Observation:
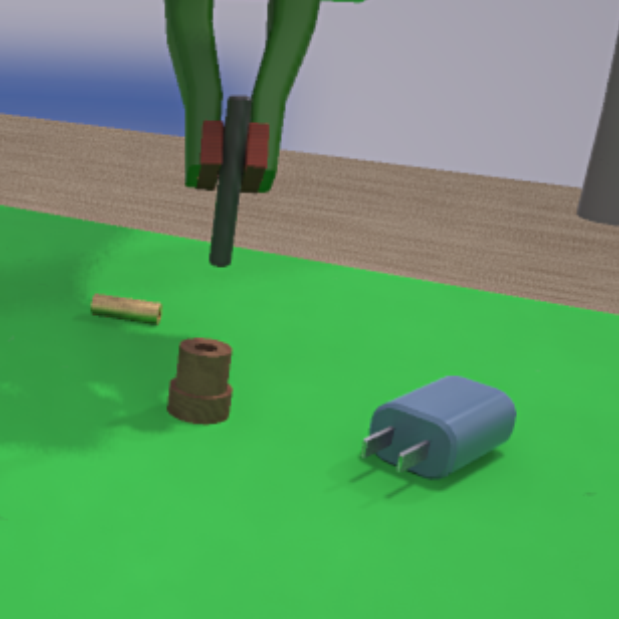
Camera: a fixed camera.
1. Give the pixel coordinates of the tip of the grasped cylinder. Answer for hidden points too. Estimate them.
(219, 264)

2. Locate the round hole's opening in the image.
(205, 347)

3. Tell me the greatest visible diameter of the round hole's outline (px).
23

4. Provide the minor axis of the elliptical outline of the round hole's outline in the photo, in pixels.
8

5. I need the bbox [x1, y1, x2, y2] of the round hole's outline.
[194, 343, 217, 351]

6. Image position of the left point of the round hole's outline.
(194, 345)

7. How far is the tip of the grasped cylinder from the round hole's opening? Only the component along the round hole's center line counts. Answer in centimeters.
3.08 cm

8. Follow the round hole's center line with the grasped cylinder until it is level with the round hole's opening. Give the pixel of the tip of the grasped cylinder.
(209, 347)

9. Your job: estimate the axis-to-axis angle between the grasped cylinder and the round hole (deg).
0
